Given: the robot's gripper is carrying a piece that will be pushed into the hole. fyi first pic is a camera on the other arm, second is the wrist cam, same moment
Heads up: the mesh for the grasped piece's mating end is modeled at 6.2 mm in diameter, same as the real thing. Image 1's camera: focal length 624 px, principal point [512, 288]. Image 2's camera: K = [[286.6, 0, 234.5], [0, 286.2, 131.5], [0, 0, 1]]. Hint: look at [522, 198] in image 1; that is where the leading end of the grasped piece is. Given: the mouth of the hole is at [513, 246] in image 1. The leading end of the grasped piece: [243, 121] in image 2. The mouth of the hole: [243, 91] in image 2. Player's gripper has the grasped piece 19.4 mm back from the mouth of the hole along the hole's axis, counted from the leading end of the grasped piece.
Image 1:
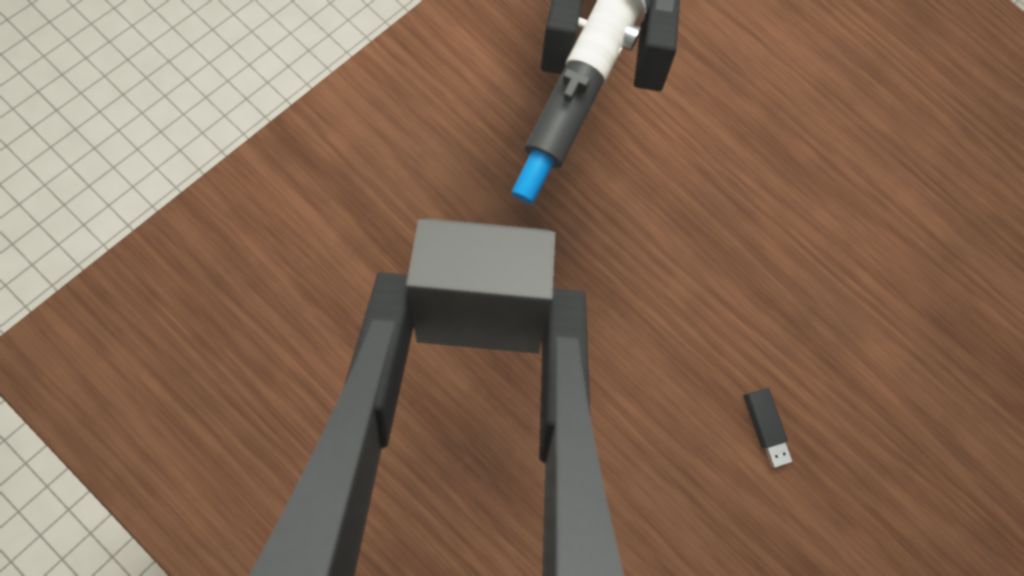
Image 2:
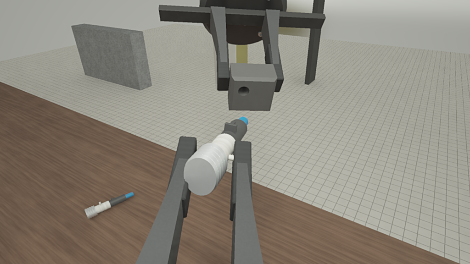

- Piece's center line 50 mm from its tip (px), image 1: [608, 25]
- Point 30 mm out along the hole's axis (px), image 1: [522, 142]
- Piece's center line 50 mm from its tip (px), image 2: [215, 156]
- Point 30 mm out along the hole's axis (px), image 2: [248, 123]
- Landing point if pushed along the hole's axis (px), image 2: [240, 101]
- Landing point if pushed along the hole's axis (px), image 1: [516, 265]

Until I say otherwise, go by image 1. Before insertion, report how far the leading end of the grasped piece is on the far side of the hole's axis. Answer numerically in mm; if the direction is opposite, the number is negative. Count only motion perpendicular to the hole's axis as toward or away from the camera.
8.0

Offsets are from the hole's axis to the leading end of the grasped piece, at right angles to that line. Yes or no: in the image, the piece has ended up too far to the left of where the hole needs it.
No

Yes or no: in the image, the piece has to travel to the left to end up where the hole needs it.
Yes

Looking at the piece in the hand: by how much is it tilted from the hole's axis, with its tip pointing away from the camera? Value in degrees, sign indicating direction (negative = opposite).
23

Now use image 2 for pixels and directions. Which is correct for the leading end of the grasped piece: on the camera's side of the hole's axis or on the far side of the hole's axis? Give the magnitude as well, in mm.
Far side, 7.5 mm

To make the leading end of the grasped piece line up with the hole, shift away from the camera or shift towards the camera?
Towards
